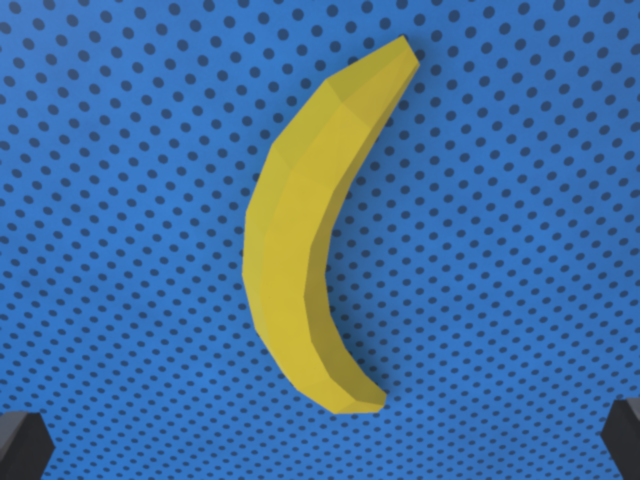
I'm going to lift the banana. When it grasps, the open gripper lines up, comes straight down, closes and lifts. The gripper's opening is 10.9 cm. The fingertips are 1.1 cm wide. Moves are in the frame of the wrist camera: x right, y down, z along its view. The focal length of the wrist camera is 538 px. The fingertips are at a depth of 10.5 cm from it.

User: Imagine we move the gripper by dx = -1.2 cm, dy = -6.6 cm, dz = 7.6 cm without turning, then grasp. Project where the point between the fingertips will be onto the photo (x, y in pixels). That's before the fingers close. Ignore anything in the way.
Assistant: [287, 151]

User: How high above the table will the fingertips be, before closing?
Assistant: 1.9 cm

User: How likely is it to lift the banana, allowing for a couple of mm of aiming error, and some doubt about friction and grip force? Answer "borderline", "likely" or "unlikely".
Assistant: unlikely

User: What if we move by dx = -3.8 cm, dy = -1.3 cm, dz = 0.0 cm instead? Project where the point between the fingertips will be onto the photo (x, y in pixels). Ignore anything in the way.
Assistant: [132, 355]

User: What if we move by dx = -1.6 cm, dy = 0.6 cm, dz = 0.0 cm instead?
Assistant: [247, 454]

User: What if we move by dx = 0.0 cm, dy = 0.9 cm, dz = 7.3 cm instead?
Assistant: [324, 374]

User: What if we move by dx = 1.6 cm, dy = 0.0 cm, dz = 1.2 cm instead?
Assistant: [398, 403]

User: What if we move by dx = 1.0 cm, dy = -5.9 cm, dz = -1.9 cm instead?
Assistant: [393, 95]

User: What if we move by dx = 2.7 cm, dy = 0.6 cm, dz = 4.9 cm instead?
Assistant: [419, 384]
